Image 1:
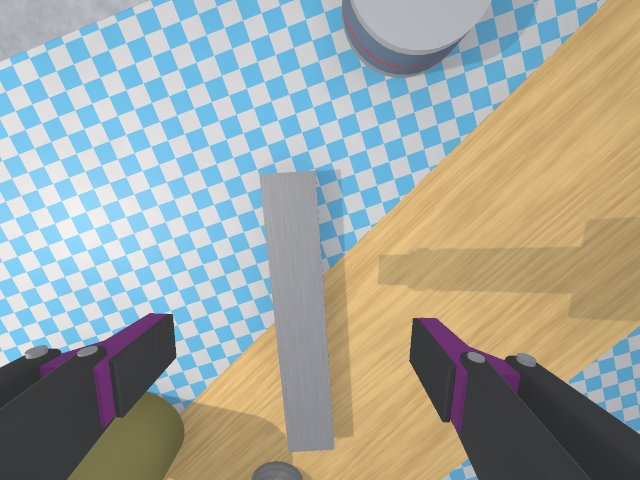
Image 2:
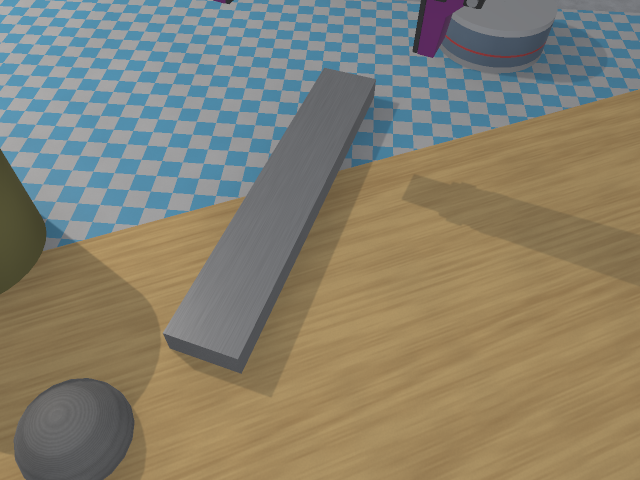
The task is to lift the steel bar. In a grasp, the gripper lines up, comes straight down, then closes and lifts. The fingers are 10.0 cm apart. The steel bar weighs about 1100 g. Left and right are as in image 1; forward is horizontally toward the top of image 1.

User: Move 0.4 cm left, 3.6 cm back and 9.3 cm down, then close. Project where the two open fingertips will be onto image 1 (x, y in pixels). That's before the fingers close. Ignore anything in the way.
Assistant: (239, 314) and (362, 316)

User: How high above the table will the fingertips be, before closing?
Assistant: 0.5 cm

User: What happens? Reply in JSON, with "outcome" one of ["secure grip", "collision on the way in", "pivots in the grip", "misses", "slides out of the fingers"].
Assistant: {"outcome": "secure grip"}
